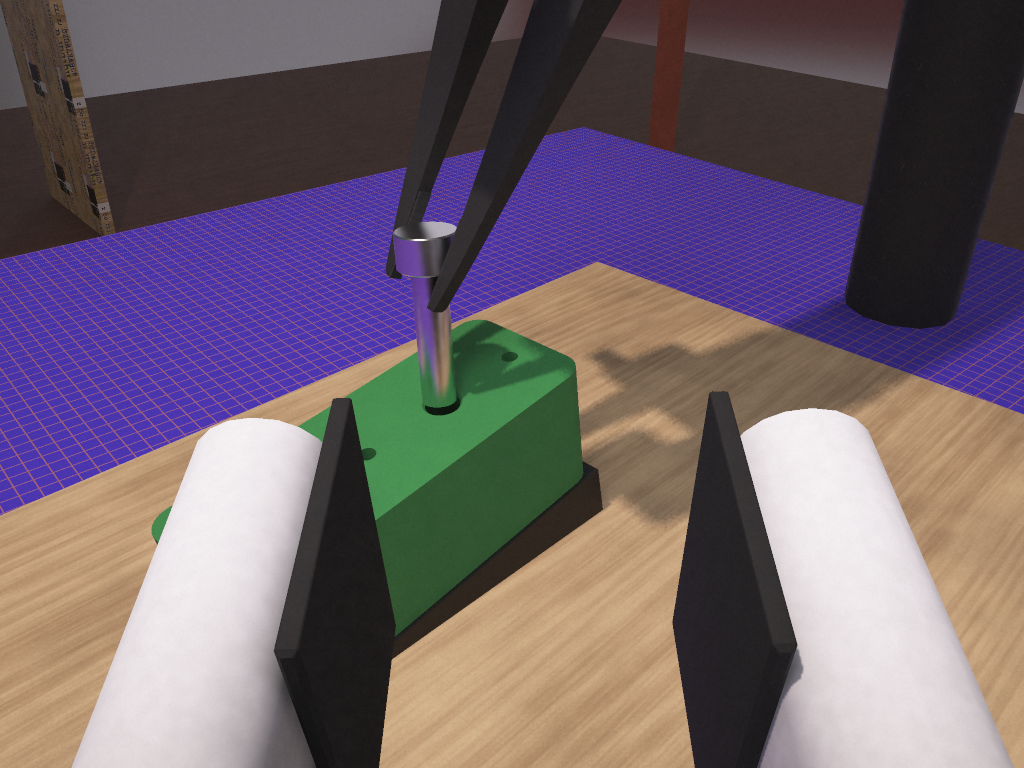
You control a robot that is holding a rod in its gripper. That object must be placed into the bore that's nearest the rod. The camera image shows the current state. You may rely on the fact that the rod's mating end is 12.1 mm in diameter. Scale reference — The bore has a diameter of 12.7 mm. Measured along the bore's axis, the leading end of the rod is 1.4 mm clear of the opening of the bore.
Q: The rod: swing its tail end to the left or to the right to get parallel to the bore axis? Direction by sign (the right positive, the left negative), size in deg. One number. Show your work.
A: Tip at x=439, y=399
50 mm back along its center line: x=428, y=263
If it were straight, that would be at x=416, y=276
The difference has a component of 14.4 px to the right
At about 3.11 px/mm, that's 14.4 / 3.11 = 4.6 mm
Its tail end leans asin(4.6 / 50) = 5° that way, so its tip points to the left
Final answer: -5
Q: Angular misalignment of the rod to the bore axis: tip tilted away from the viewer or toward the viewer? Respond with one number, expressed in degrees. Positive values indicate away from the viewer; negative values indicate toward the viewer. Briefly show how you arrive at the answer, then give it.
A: Tip at x=439, y=399
50 mm back along its center line: x=428, y=263
If it were straight, that would be at x=416, y=276
The difference has a component of 13.6 px away from the viewer
At about 1.5 px/mm, that's 13.6 / 1.5 = 9.1 mm
Its tail end leans asin(9.1 / 50) = 10° that way, so its tip points toward the viewer
Final answer: -10
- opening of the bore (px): x=442, y=402
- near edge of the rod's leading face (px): x=441, y=407
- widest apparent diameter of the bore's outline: 36 px
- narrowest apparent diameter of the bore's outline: 22 px
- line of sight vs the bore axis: 53°
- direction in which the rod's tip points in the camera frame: [0.04, 0.90, 0.43]
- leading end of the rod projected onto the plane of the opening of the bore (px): x=440, y=402
